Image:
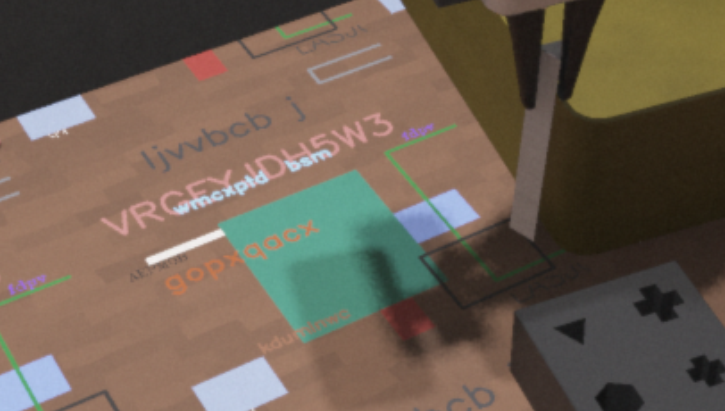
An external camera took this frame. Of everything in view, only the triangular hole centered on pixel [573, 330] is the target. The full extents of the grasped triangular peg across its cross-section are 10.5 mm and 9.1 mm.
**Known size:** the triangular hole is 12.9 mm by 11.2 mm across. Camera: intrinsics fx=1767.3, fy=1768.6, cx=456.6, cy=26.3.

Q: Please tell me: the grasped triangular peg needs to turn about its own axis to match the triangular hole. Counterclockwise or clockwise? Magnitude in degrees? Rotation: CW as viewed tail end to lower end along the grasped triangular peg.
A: 0°
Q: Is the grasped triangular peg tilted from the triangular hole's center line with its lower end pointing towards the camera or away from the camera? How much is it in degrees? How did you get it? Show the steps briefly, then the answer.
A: If it were straight, the grasped triangular peg would be seen about 46° from end-on
It's seen about 42° from end-on
Its tail end leans 46 - 42 = 4° towards the camera, so its lower end points away from the camera
Final answer: Away, 4°
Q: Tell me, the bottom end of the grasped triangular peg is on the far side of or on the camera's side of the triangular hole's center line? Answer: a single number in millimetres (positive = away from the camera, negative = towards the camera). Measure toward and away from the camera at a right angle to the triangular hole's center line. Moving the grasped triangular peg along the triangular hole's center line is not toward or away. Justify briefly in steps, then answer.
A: Lower end at (526, 230), triangular hole at (573, 330)
Gap along the axis ≈ 14.1 mm
Pushed straight in, it lands at (524, 257)
Its miss has a component of 67.1 px away from the camera
Scale that way ≈ 2.06 px/mm
Offset = 67.1 / 2.06 = 32.6 mm
Final answer: 32.6
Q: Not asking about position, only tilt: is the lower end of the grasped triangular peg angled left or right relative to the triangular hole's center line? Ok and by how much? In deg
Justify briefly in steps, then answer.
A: Lower end at (526, 230)
50 mm back along its center line: (540, 131)
If it were straight, that would be at (533, 124)
The difference has a component of 7.2 px right
At about 2.94 px/mm, that's 7.2 / 2.94 = 2.4 mm
Its tail end leans asin(2.4 / 50) = 3° that way, so its lower end points left
Final answer: Left, 3°
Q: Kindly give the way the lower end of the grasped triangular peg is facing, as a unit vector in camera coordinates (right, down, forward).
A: [-0.07, 0.75, 0.66]
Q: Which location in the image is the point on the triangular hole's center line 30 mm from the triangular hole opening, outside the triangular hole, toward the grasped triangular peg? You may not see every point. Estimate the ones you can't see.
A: (580, 269)
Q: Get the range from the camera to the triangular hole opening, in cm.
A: 62.5 cm
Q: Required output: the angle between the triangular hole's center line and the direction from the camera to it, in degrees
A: 43°
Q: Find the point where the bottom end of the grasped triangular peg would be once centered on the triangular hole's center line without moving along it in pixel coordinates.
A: (576, 302)
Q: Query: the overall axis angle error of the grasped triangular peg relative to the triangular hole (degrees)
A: 4°
